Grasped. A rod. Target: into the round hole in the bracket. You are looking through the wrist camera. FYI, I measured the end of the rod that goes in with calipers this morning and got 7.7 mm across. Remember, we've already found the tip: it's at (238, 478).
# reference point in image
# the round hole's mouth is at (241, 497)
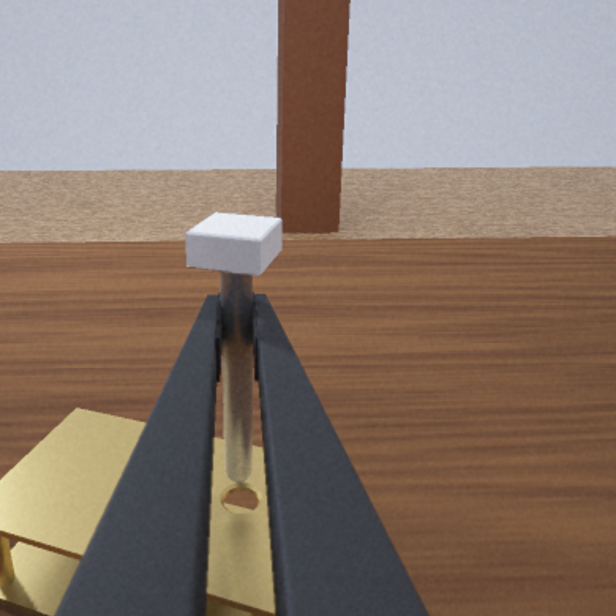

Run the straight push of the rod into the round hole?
Yes. It's lined up and straight, so push it straight in.
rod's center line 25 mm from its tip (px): (237, 400)
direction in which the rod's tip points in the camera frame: [0.00, 0.95, 0.33]
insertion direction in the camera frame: [0.00, 0.95, 0.33]
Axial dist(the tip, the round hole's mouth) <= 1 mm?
no
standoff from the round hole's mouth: 0.0069 m
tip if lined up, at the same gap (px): (240, 477)
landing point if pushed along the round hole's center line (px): (239, 498)
